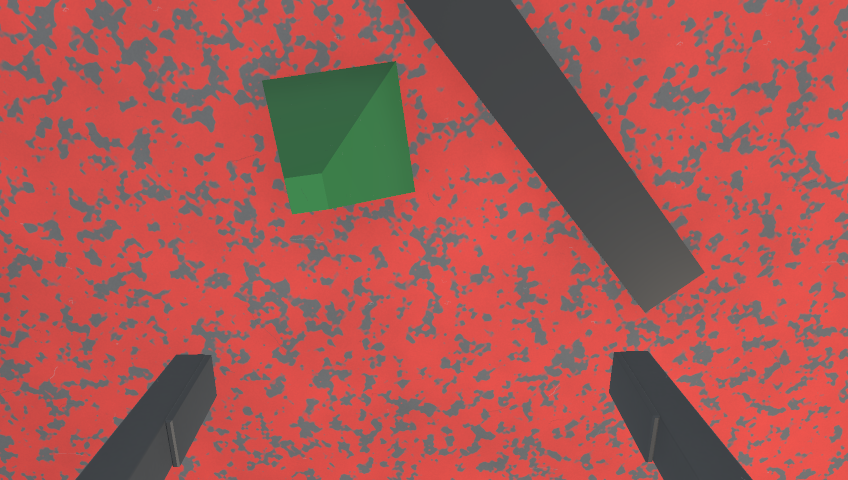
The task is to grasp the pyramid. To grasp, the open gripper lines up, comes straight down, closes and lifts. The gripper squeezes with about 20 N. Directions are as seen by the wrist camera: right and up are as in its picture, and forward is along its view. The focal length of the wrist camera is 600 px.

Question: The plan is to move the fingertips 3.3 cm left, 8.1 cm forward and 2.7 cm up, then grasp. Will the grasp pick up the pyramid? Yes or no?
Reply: No

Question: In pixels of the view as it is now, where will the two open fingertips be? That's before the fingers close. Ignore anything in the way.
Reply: [202, 245] and [444, 244]

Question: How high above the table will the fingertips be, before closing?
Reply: 6.9 cm
